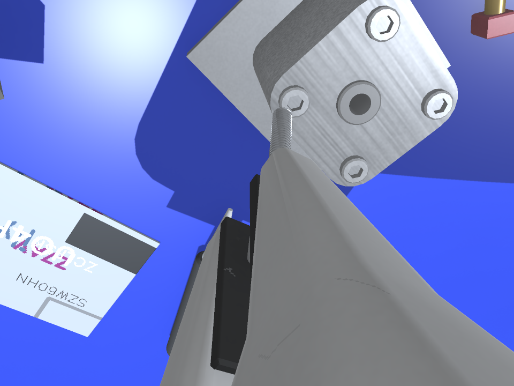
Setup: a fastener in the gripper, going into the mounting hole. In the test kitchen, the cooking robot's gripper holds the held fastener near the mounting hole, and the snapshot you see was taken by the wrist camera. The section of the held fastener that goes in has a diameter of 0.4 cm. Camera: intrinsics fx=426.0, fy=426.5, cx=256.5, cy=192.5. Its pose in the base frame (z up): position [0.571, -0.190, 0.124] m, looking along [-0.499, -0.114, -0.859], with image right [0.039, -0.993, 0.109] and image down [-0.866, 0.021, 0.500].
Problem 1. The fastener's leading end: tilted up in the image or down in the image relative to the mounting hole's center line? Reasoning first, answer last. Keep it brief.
Leading end at (282, 114)
10 mm back along its center line: (280, 150)
If it were straight, that would be at (291, 133)
The difference has a component of 17.9 px down in the image
At about 5.12 px/mm, that's 17.9 / 5.12 = 3.5 mm
Its back end leans asin(3.5 / 10) = 20° that way, so its leading end points up in the image
Answer: Up

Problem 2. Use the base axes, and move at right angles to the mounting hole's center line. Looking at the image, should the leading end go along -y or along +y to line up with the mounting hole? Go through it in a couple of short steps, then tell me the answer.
Move right ≈ 16.5 mm, along [0.04, -1.00, 0.00]
Move down in the image ≈ -0.7 mm, along [-1.00, -0.04, 0.00]
y: 16.5 × -1.0 + -0.7 × -0.04 = -16.5 mm
Answer: -y

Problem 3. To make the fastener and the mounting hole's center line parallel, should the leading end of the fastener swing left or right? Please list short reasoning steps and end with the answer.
Leading end at (282, 114)
10 mm back along its center line: (280, 150)
If it were straight, that would be at (291, 133)
The difference has a component of 10.1 px left
At about 5.47 px/mm, that's 10.1 / 5.47 = 1.8 mm
Its back end leans asin(1.8 / 10) = 10° that way, so its leading end points right
Answer: Left

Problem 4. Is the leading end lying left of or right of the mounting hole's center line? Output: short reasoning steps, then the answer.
Leading end at (282, 114), mounting hole at (360, 104)
Gap along the axis ≈ 2.3 mm
Pushed straight in, it lands at (280, 110)
Its miss has a component of 79.1 px left
Scale that way ≈ 4.8 px/mm
Offset = 79.1 / 4.8 = 16.5 mm
Answer: Left

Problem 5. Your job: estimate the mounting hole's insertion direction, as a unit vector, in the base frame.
[0.00, 0.00, -1.00]

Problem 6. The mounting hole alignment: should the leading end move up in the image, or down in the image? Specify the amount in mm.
Up, 0.7 mm

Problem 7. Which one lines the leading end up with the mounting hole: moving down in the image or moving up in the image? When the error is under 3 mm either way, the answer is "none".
none
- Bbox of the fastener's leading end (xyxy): [272, 106, 292, 122]
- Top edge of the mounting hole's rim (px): (361, 93)
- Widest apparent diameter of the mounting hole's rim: 24 px
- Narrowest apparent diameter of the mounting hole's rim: 20 px
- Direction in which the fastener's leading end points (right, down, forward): [0.08, -0.77, 0.63]
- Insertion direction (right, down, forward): [-0.11, -0.50, 0.86]
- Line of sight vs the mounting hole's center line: 27°
